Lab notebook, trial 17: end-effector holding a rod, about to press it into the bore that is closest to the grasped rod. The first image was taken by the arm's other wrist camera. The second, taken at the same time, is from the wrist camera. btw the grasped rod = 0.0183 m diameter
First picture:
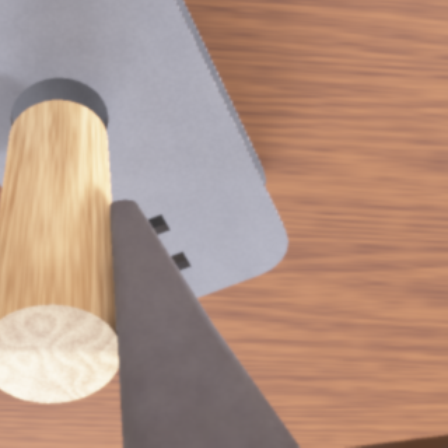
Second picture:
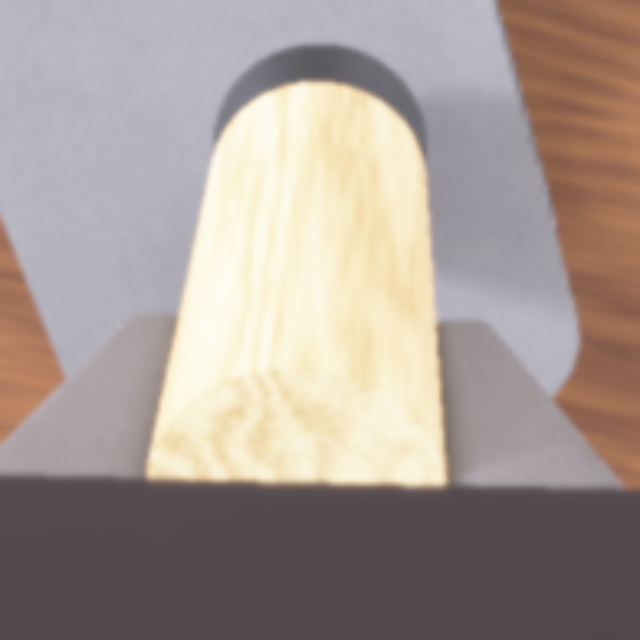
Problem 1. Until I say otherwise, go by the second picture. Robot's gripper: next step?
It's lined up and straight, so guide it straight in.
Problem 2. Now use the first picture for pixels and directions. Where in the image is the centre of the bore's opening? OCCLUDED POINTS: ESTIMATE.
[59, 119]
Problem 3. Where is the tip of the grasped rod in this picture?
[58, 141]
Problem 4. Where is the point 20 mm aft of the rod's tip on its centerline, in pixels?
[55, 213]
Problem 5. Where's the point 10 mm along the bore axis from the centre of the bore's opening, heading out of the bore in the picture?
[58, 150]
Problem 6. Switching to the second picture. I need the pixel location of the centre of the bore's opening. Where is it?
[320, 144]
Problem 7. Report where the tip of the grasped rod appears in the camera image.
[318, 182]
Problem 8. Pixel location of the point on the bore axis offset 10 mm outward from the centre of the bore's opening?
[316, 189]
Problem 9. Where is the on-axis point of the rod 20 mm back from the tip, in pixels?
[310, 290]
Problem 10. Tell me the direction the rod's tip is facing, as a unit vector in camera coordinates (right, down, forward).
[0.04, -0.40, 0.92]
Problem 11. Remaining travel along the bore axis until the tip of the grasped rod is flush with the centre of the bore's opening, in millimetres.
7.8 mm
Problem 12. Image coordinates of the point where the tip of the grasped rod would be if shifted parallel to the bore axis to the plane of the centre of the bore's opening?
[320, 147]
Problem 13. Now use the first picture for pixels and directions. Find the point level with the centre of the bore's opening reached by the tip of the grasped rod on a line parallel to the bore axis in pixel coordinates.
[59, 118]
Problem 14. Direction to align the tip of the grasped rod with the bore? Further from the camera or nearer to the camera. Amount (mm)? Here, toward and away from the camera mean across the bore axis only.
0.3 mm further
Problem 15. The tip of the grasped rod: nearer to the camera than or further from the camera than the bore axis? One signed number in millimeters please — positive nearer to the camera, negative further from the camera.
0.3
